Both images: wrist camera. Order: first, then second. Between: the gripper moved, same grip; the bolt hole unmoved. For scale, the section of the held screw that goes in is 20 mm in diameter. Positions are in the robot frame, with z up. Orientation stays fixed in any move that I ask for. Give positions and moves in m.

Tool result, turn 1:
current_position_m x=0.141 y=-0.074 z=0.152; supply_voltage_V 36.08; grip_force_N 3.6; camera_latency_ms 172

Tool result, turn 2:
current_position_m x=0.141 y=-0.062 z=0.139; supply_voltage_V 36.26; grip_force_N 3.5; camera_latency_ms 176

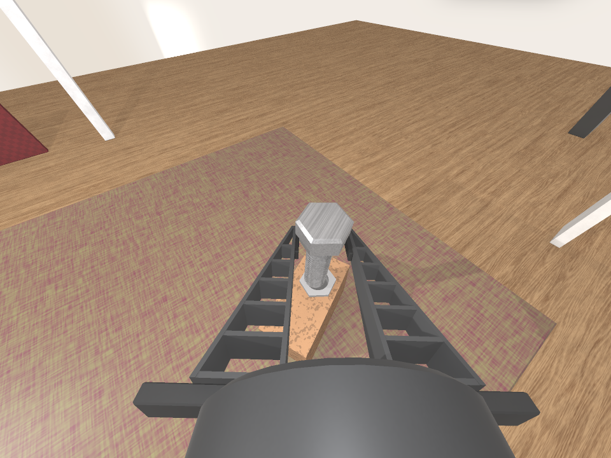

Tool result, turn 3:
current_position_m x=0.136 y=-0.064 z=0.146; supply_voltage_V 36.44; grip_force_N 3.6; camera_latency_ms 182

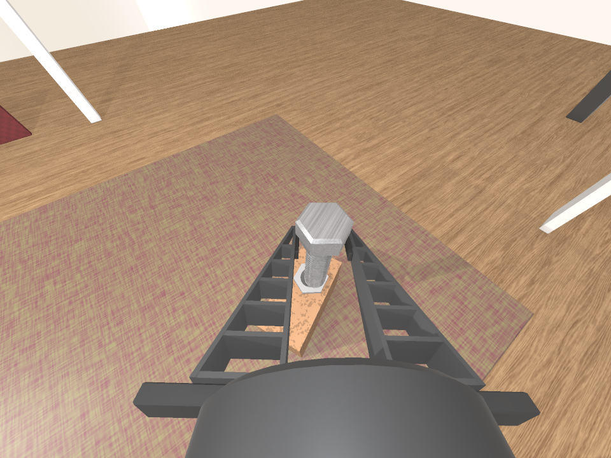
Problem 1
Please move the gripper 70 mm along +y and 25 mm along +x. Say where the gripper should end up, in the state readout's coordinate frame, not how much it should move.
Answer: x=0.161 y=0.006 z=0.146
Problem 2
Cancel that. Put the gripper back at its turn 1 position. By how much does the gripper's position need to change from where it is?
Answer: x=0.005 y=-0.010 z=0.006
